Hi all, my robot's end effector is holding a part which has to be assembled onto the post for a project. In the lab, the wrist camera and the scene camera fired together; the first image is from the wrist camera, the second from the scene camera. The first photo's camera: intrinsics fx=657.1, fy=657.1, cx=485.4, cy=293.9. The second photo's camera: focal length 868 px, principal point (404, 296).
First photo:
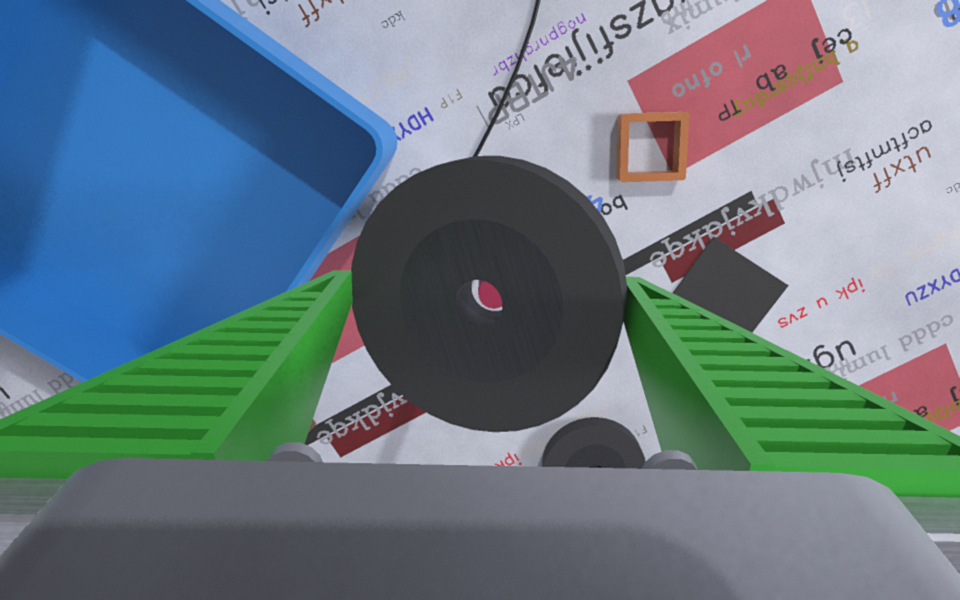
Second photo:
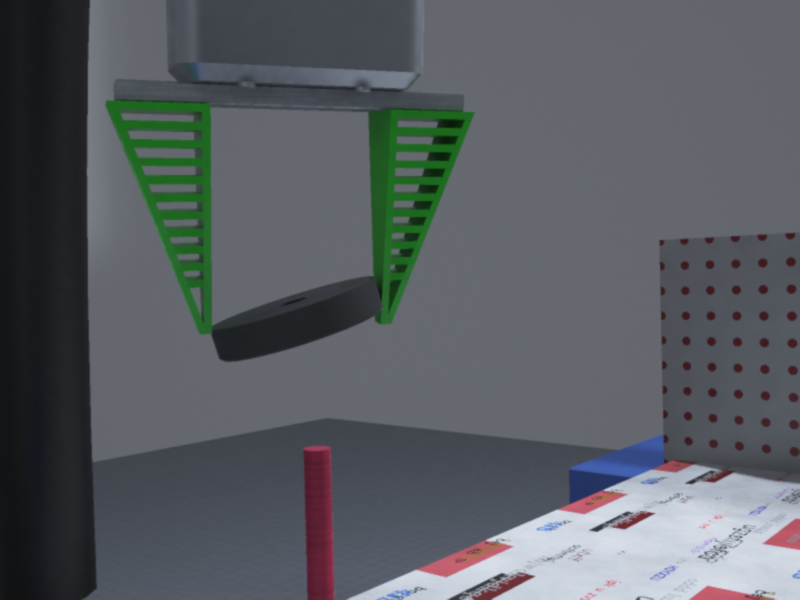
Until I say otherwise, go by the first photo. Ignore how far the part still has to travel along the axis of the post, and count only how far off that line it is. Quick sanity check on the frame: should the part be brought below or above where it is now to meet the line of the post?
Below
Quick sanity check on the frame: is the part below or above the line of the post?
Above
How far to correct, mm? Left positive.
-1 mm
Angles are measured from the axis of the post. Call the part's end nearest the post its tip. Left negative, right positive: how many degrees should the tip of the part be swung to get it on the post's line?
-17°
